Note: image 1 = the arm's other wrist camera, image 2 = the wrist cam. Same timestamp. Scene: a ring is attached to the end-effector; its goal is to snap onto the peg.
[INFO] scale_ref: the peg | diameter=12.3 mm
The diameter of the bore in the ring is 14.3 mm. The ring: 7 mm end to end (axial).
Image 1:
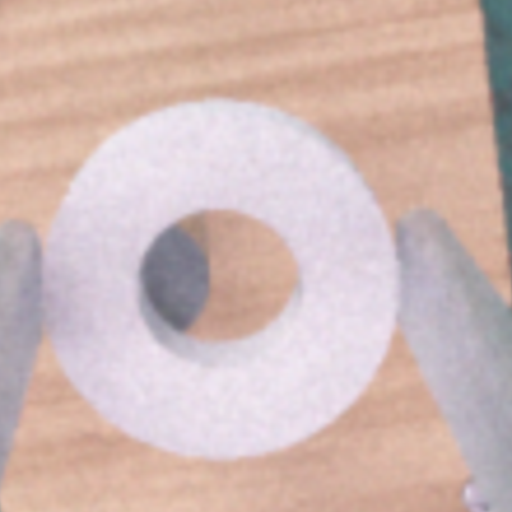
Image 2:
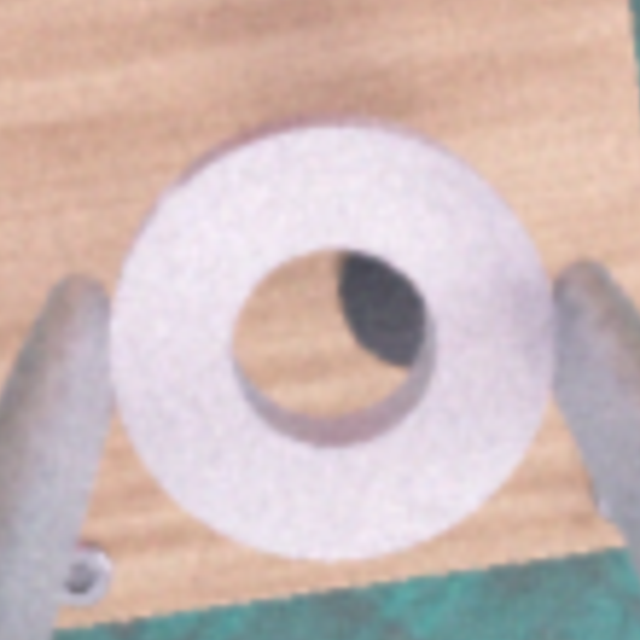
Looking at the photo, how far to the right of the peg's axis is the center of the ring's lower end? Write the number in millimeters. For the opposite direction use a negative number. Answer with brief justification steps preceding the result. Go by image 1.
Leading end at [219, 267], peg at [143, 282]
Gap along the axis ≈ 1.7 mm
Pushed straight on, it lands at [219, 262]
Its miss has a component of 75.5 px right
Scale that way ≈ 10.84 px/mm
Offset = 75.5 / 10.84 = 7.0 mm
Answer: 7.0
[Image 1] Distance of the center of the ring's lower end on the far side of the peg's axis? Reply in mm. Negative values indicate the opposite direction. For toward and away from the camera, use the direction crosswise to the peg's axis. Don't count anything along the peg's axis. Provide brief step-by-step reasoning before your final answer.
Image 1: leading end at [219, 267], peg at [143, 282]
Image 2: leading end at [328, 321], peg at [422, 291]
Let g be the gap along the axis, d the offset away from image 1's camera, and s the offset to the right in image 1
s ≈ 7.0 mm
In image 1 it looks -1.8 mm out along the axis: 0.28 g + 0.96 d - 0.09 s = -1.8
In image 2 it looks 0.1 mm out along the axis: 0.27 g - 0.92 d - 0.27 s = 0.1
Solving: g = 1.6 mm, d = -1.7 mm
Answer: -1.7
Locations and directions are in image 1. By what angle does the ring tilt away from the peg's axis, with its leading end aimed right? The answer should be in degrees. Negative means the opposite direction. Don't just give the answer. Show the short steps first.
Leading end at [219, 267]
10 mm back along its center line: [219, 299]
If it were straight, that would be at [223, 299]
The difference has a component of 4.1 px left
At about 11.87 px/mm, that's 4.1 / 11.87 = 0.3 mm
Its back end leans asin(0.3 / 10) = 2° that way, so its leading end points right
Answer: 2
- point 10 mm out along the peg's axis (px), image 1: [141, 314]
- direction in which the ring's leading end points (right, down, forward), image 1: [0.03, -0.19, 0.98]
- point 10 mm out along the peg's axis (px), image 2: [433, 328]
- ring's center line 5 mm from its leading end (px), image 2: [332, 340]
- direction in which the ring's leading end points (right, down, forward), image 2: [-0.04, -0.19, 0.98]
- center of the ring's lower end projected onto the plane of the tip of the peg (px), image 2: [327, 315]
